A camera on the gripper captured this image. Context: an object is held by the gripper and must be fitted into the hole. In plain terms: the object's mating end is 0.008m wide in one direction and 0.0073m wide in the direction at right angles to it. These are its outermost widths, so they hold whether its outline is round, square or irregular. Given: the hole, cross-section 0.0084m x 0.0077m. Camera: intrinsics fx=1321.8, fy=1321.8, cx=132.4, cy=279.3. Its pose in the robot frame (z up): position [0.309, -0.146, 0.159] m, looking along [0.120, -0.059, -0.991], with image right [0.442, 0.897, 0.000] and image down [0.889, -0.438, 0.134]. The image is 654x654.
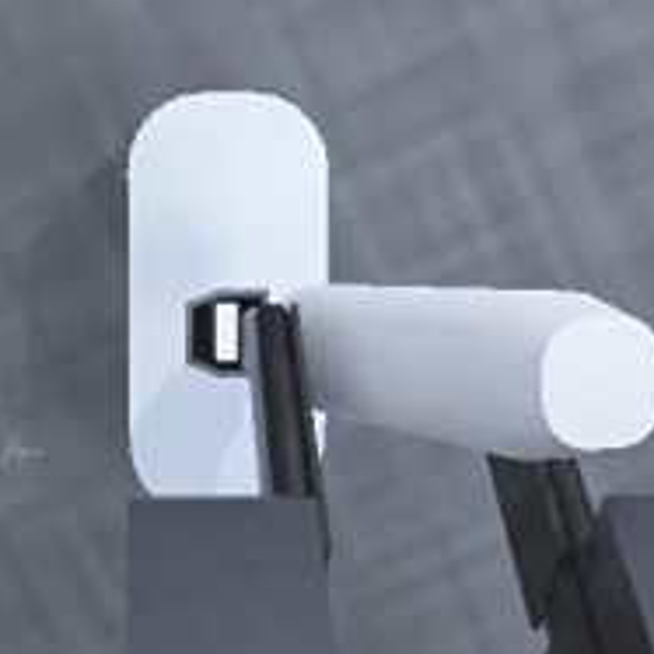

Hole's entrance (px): [227, 333]
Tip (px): [274, 340]
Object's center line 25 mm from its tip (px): [391, 355]
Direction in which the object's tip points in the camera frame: [-0.31, -0.01, 0.95]
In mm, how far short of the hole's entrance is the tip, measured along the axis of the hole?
Can't tell exactly when looking along the axis: about 0 to 14 mm. A look from the side would help.
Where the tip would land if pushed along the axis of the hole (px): [267, 327]
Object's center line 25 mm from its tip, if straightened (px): [305, 391]
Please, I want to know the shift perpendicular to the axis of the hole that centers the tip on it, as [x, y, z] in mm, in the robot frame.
[-1.4, -4.3, 0.0]
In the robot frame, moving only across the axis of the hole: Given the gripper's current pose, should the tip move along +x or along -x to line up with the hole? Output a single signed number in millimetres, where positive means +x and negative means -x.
-1.4
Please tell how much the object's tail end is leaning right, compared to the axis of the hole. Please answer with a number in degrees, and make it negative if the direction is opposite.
18
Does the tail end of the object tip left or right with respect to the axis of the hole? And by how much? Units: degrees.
18° right
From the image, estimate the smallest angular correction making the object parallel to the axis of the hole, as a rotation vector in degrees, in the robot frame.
[19, -2, 0]
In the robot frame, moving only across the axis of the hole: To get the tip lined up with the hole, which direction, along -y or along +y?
-y
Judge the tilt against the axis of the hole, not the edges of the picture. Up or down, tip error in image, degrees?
Down 7°
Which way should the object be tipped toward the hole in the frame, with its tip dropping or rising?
rising
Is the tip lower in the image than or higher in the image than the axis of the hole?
Higher
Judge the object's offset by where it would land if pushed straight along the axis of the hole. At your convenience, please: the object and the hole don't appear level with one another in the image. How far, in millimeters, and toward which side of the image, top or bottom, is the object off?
Toward the top, 0.6 mm
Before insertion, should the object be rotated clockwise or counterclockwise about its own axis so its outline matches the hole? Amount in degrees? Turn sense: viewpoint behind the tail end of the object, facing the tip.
0°
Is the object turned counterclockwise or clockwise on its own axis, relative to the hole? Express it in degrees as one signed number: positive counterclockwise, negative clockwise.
0
